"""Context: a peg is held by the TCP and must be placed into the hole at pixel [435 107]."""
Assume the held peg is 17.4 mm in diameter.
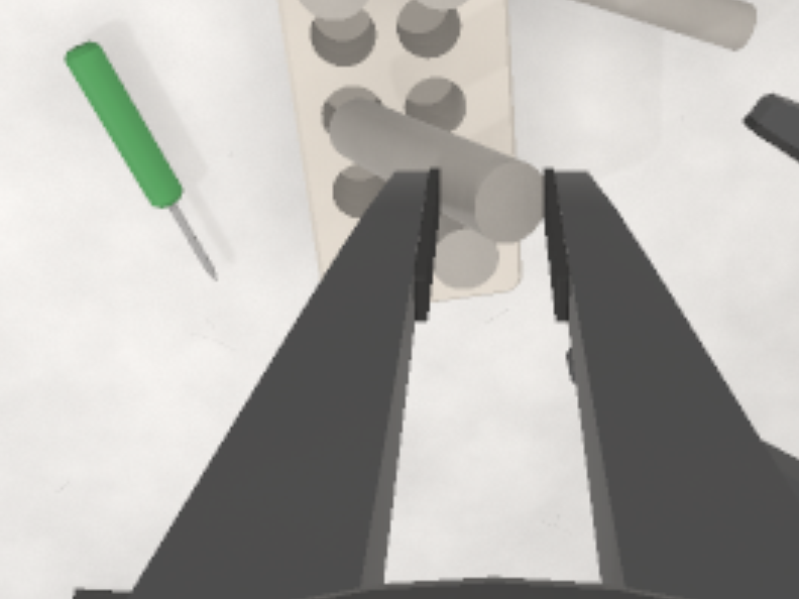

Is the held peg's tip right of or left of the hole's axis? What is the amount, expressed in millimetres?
left, 23.2 mm

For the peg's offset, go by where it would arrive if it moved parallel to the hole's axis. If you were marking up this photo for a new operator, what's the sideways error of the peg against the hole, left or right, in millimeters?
Left, 23.2 mm

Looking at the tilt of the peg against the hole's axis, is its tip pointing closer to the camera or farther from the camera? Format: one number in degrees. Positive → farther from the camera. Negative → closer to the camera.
3

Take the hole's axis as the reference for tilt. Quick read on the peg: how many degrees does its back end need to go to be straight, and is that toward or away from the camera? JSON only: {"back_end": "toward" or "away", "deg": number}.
{"back_end": "away", "deg": 3}

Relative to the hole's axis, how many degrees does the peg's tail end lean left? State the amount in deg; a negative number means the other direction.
-22

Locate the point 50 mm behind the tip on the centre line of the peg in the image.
(439, 168)

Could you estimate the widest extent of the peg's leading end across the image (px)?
62 px

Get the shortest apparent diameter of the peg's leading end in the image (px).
56 px

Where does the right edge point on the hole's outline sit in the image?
(466, 100)

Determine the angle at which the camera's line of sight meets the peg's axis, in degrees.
25°

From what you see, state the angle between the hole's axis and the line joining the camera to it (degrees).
19°

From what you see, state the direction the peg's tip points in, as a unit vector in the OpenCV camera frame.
[-0.51, -0.22, 0.83]

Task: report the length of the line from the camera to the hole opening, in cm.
26.1 cm

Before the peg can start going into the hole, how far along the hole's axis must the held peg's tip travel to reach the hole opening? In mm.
Unclear at this size: roughly 0 to 25 mm. A closer look would settle it.

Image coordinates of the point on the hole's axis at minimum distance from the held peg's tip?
(440, 120)

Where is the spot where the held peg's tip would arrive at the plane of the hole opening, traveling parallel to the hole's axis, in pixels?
(357, 115)

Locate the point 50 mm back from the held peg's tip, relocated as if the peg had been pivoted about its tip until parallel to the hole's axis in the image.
(364, 201)

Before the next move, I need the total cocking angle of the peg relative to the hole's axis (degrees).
22°
